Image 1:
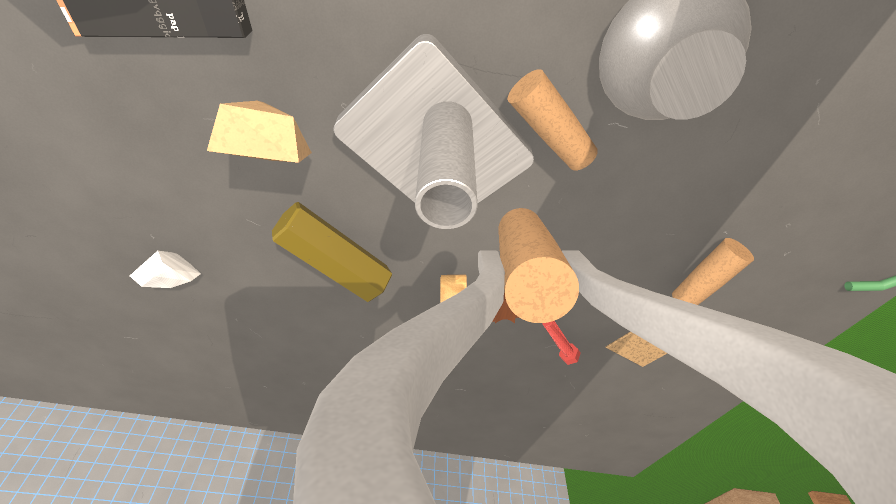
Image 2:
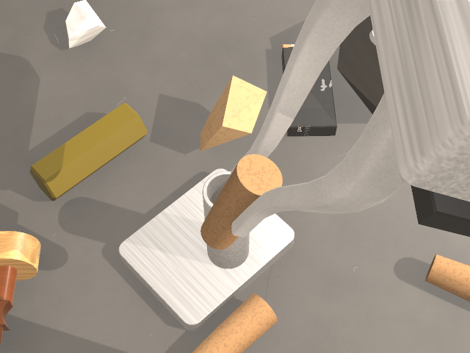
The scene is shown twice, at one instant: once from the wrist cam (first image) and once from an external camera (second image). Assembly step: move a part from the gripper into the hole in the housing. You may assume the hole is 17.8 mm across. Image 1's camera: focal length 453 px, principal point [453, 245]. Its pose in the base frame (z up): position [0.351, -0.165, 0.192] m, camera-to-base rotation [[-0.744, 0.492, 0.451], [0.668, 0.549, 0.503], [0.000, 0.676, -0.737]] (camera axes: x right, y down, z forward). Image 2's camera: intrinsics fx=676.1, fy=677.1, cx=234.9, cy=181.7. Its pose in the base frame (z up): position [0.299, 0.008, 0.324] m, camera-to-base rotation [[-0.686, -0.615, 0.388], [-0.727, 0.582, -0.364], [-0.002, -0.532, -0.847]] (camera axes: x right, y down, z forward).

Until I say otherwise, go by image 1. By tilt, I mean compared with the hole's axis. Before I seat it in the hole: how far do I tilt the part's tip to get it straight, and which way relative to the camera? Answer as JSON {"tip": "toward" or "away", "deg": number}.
{"tip": "toward", "deg": 21.1}

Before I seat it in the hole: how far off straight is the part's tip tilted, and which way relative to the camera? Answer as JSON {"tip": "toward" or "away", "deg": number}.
{"tip": "away", "deg": 21.1}

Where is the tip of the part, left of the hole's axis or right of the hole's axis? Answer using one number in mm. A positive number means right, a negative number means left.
24

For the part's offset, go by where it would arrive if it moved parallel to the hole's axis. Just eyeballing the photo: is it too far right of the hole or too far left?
It's too far right.

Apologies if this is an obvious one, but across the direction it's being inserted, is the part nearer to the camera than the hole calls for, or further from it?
further

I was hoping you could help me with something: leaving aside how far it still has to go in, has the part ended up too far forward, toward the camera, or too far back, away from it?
back
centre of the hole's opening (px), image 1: [446, 206]
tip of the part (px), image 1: [520, 228]
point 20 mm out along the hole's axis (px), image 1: [445, 245]
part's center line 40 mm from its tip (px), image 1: [538, 280]
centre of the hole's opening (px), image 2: [226, 190]
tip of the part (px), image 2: [217, 233]
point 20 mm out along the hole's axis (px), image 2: [226, 166]
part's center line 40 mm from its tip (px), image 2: [253, 183]
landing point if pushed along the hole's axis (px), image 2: [217, 241]
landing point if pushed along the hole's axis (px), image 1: [517, 215]
